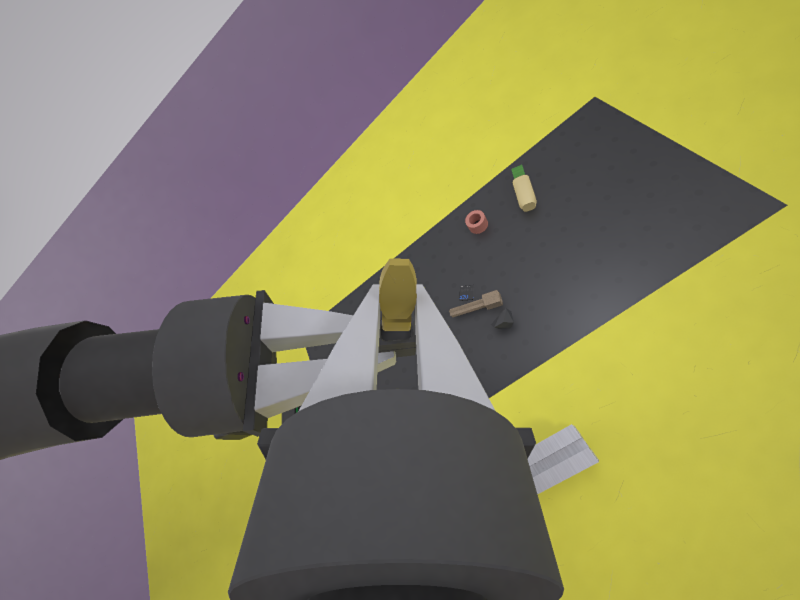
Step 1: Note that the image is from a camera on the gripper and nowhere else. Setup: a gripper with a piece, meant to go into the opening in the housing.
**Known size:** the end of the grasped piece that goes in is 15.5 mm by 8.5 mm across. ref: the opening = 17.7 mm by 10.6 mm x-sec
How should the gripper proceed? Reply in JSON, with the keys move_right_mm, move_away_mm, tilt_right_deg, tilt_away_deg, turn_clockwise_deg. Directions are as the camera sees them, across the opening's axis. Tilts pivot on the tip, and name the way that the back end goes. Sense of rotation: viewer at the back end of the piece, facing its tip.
{"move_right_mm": 0.0, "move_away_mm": 0.4, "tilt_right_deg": 0, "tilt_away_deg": 0, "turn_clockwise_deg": -7}
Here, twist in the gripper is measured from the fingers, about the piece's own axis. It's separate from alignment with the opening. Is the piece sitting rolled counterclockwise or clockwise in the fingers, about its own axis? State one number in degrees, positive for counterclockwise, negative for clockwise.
0
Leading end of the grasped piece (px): (396, 324)
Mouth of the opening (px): (396, 330)
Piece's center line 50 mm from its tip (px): (398, 273)
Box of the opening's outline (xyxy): [380, 321, 411, 340]
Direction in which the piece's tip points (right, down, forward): [-0.03, 0.50, 0.87]
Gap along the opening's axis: 9.4 mm
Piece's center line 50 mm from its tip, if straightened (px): (398, 274)
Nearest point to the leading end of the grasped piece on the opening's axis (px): (396, 323)
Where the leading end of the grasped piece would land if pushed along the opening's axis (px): (396, 331)
